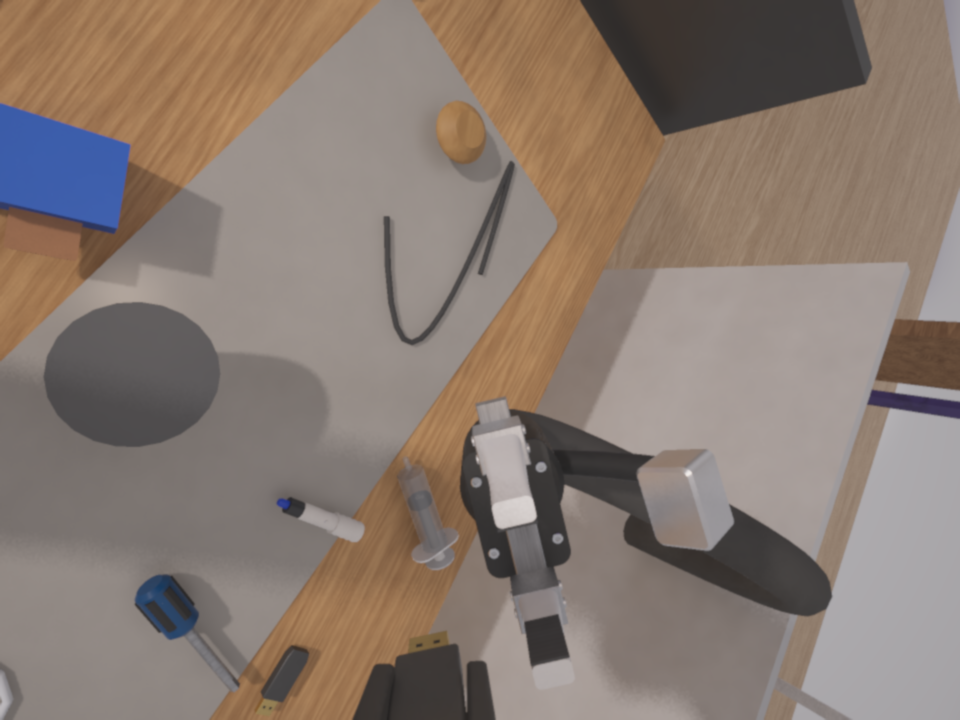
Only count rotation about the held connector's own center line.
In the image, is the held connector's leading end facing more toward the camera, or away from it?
away

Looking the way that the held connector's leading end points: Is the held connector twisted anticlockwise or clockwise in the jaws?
anticlockwise
